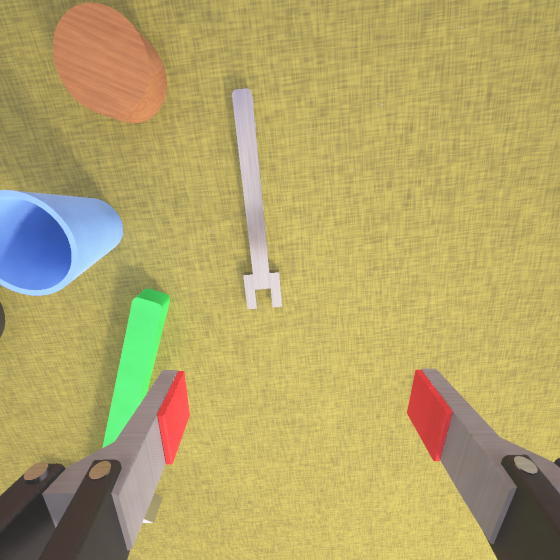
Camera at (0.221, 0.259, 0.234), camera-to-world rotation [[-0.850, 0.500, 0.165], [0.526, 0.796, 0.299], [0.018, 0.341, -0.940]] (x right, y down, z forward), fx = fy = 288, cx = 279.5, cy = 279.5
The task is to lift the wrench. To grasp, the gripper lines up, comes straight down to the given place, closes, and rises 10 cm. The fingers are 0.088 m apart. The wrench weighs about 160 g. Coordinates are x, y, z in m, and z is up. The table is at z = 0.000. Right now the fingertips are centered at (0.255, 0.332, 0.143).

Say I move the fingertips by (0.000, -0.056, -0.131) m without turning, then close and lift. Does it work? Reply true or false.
false
